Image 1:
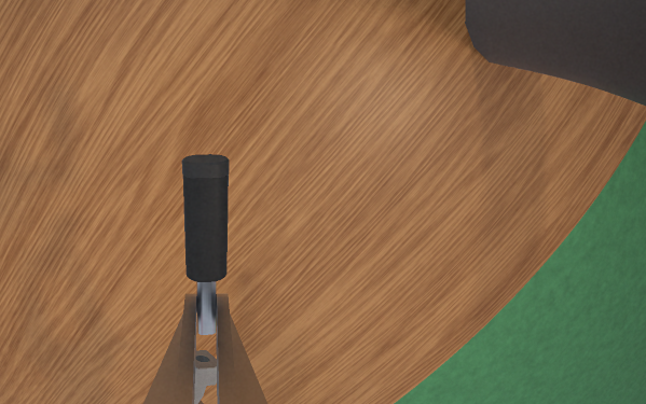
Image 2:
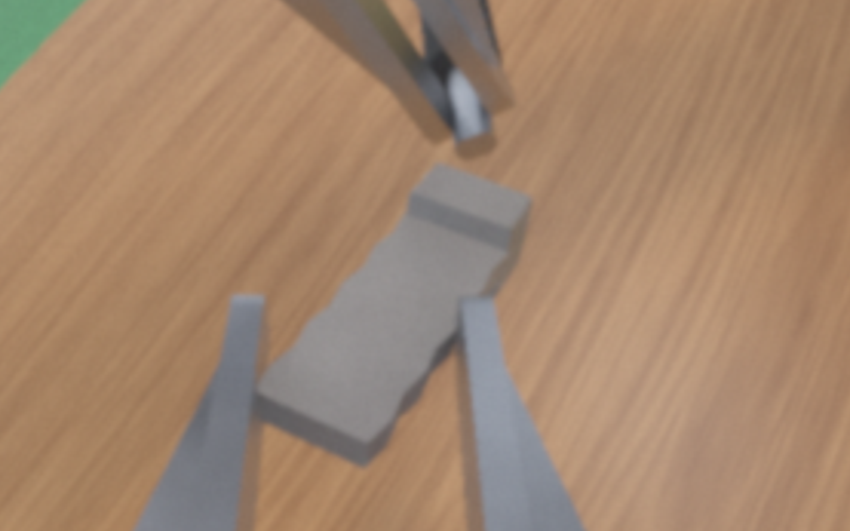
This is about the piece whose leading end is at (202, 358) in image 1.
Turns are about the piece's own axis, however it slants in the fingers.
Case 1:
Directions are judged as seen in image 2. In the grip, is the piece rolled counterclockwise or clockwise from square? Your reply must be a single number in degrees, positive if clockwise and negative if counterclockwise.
+6
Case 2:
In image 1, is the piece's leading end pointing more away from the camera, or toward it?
Toward
